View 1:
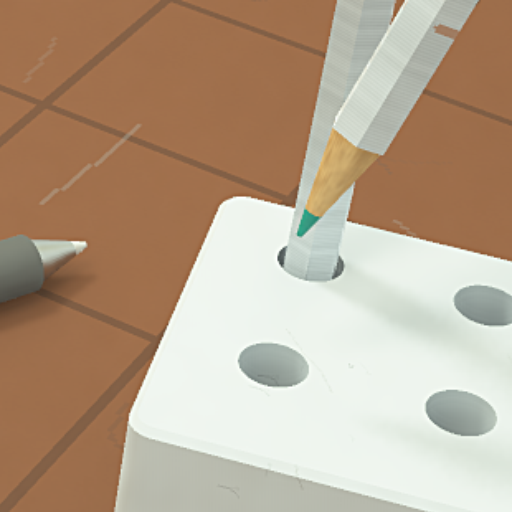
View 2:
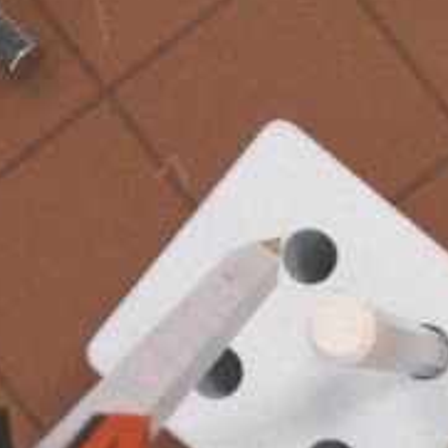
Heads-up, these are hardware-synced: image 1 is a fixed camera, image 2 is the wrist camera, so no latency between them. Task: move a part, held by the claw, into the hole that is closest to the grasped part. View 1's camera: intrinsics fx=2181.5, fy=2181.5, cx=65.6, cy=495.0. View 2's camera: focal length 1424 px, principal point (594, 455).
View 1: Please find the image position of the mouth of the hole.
(273, 364)

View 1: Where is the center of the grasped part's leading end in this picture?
(299, 235)

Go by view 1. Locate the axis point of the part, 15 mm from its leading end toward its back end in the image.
(368, 120)

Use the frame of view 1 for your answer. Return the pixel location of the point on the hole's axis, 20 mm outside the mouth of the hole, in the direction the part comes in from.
(303, 220)

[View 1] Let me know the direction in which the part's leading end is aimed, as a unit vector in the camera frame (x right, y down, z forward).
[-0.43, 0.75, 0.50]

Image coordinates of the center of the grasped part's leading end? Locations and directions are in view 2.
(279, 239)

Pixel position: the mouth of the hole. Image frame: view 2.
(309, 256)

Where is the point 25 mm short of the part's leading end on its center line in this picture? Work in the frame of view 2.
(229, 295)

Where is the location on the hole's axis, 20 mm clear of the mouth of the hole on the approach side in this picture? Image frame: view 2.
(278, 241)

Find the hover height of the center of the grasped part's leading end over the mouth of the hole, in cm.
1.8

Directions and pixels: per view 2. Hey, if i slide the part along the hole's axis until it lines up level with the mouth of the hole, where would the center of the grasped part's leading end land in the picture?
(307, 253)

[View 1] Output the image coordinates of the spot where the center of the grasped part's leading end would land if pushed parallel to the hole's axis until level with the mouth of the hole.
(272, 367)

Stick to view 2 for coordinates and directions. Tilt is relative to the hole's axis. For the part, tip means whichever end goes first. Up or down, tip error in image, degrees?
Up 21°

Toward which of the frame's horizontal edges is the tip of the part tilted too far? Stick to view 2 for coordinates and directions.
Toward the top edge

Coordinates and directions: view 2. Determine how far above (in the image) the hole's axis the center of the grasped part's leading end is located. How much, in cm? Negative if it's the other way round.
0.0

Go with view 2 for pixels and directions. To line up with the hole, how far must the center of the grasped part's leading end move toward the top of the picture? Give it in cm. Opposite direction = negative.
0.0

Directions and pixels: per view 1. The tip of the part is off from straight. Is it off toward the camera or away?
toward

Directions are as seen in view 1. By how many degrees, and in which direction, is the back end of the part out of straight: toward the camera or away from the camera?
11°, away from the camera
